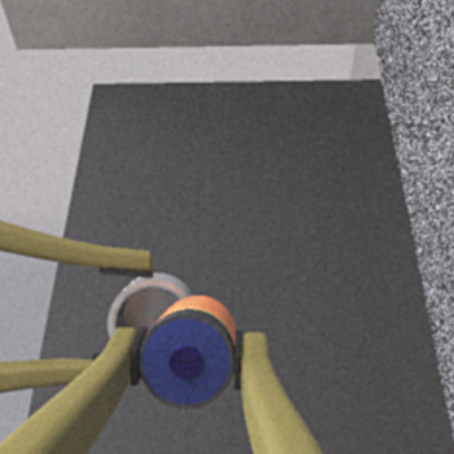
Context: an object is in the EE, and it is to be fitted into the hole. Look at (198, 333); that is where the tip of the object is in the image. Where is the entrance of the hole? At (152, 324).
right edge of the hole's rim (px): (190, 324)
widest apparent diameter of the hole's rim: 75 px
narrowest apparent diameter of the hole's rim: 73 px
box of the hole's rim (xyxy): [115, 287, 190, 360]
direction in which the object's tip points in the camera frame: [0.01, -0.10, 0.99]
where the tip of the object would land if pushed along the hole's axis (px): (197, 329)
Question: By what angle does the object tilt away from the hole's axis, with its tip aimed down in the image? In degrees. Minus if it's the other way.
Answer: 0
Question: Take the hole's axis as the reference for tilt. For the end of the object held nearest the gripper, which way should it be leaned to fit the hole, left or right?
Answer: right
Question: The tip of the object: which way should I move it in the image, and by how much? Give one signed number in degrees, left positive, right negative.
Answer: 5°
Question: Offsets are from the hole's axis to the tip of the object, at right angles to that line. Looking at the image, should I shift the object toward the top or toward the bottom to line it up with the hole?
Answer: Shift it toward the top of the image.
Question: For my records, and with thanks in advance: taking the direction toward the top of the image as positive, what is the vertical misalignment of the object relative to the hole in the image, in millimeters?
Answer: -2 mm
